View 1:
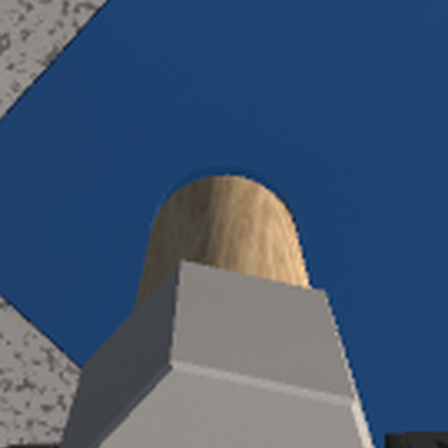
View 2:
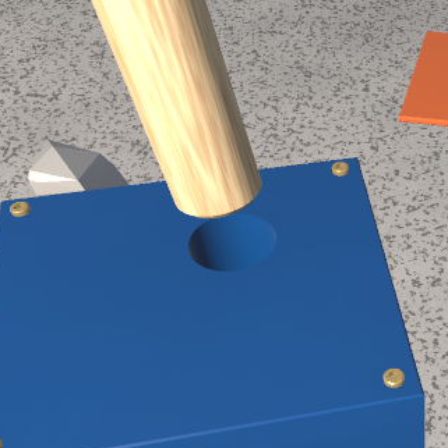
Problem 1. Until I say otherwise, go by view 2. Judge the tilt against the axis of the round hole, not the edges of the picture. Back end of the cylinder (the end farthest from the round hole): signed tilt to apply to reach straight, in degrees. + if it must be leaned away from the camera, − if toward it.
-6.2°

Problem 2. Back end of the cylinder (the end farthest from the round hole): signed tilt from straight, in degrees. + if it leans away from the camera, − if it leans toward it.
6.2°

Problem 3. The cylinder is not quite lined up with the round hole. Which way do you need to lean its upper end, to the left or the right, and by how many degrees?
To the right, 4.9°
